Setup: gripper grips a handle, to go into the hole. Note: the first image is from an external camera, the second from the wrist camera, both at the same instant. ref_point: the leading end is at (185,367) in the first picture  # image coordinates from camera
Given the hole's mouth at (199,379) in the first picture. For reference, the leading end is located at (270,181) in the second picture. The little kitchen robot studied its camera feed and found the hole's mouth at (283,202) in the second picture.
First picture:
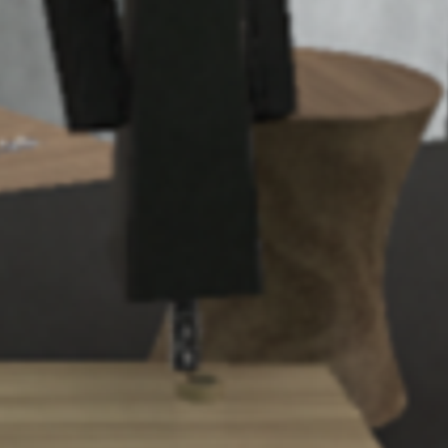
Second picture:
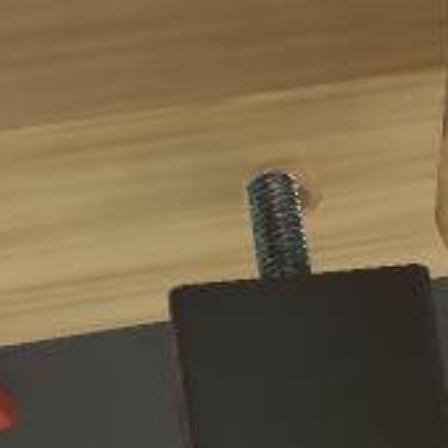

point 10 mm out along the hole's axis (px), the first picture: (202,330)
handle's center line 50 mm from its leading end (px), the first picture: (182,121)
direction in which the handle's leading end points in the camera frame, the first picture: [0.05, 0.97, 0.25]
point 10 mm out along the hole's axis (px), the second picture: (302,276)
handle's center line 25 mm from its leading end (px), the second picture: (303,388)
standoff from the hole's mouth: 0.3 mm
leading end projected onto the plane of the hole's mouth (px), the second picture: (269,178)
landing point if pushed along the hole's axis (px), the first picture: (185,369)

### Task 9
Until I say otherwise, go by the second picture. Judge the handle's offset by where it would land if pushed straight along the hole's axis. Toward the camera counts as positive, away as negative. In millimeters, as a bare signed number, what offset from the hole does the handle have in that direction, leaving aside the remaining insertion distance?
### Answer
5.8

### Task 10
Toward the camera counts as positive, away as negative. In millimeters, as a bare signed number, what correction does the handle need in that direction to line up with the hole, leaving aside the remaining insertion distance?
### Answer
-5.8

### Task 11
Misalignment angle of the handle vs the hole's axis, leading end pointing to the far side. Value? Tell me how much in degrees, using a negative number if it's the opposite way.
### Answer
-1

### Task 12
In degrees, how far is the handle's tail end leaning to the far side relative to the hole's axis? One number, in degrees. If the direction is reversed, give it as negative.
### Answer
1

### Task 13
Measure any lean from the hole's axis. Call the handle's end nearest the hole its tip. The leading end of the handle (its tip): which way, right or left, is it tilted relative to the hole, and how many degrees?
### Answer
Right, 4°

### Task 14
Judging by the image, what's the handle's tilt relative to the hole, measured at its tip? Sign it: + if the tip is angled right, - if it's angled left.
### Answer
4°

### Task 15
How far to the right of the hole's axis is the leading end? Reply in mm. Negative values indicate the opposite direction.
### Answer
-1.0

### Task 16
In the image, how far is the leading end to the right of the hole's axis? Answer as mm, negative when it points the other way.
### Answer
-1.0

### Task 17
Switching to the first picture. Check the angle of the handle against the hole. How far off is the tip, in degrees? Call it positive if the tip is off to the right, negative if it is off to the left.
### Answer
+4°

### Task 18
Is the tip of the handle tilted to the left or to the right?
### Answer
The tip is tilted to the right.
